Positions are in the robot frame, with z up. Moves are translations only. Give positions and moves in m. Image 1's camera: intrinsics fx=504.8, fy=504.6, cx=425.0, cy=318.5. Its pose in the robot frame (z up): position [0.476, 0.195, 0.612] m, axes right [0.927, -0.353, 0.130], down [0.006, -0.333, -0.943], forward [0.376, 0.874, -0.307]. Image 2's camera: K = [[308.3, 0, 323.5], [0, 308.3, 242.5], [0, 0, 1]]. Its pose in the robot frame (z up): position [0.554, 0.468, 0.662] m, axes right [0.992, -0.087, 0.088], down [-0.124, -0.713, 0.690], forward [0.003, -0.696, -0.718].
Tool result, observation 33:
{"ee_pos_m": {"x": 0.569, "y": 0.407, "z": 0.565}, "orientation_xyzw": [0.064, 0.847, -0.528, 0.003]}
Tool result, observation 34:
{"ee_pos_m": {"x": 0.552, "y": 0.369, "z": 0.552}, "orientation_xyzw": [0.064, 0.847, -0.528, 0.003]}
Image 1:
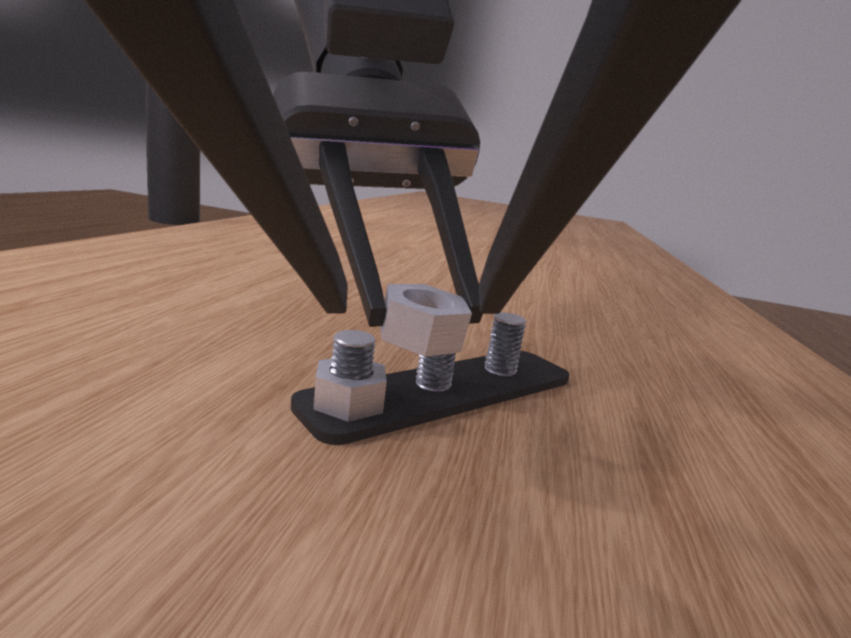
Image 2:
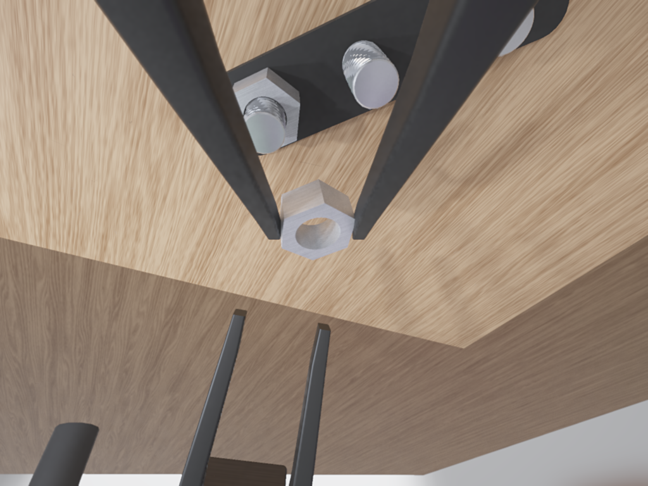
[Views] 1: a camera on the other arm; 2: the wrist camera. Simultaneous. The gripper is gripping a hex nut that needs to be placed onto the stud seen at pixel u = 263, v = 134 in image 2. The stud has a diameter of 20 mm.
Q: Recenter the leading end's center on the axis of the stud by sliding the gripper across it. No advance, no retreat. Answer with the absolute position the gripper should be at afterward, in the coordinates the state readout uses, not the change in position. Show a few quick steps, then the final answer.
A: Now at {"x": 0.552, "y": 0.369, "z": 0.552}
Move by {"x": -0.018, "y": 0.035, "z": 0.000}
x: 0.552 - 0.018 = 0.534
y: 0.369 + 0.035 = 0.404
z: 0.552 + 0.000 = 0.552
So: {"x": 0.534, "y": 0.404, "z": 0.552}
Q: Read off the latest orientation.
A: [0.064, 0.847, -0.528, 0.003]
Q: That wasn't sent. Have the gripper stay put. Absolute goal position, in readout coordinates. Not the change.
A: {"x": 0.552, "y": 0.369, "z": 0.552}
